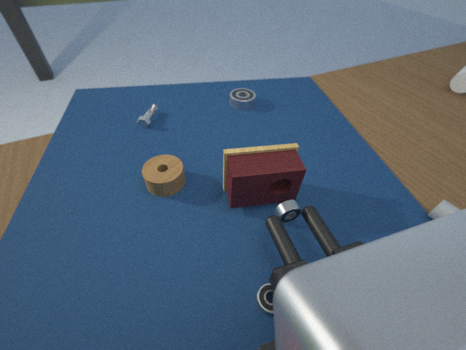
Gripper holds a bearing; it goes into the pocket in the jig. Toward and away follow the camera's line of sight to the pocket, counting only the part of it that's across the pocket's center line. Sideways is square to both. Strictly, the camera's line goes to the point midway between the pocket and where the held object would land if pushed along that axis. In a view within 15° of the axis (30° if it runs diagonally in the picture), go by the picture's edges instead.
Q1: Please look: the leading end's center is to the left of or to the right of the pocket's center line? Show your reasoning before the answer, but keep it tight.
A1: Leading end at [285, 207], pocket at [280, 186]
Gap along the axis ≈ 19.4 mm
Pushed straight in, it lands at [277, 187]
Its miss has a component of 2.5 px to the left
Scale that way ≈ 1.3 px/mm
Offset = 2.5 / 1.3 = 1.9 mm
Answer: Left
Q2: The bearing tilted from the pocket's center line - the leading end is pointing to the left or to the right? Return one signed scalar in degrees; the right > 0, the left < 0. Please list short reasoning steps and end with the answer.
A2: Leading end at [285, 207]
10 mm back along its center line: [292, 218]
If it were straight, that would be at [290, 219]
The difference has a component of 1.9 px to the right
At about 1.45 px/mm, that's 1.9 / 1.45 = 1.3 mm
Its back end leans asin(1.3 / 10) = 7° that way, so its leading end points to the left
Answer: -7
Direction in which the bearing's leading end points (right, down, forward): [-0.31, -0.71, 0.64]
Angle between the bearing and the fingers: 0°
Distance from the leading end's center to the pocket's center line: 2.1 mm
